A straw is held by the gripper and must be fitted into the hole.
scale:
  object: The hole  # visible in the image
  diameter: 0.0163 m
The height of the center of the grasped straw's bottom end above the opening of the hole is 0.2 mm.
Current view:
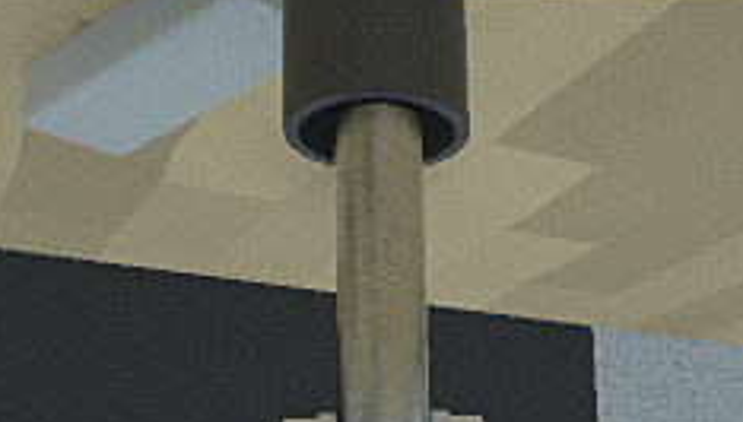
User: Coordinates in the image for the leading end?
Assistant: (378, 123)
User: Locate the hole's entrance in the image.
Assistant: (377, 134)
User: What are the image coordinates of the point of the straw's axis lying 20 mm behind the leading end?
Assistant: (382, 312)
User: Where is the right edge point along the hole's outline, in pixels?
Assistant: (455, 135)
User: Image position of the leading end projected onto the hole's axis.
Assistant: (377, 136)
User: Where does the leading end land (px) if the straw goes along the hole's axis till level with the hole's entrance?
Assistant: (378, 121)
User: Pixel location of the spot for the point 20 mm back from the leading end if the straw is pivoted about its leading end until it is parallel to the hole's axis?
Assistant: (382, 312)
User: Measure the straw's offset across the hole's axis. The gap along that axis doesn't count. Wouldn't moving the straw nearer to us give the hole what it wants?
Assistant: No
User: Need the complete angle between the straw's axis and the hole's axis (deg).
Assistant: 0
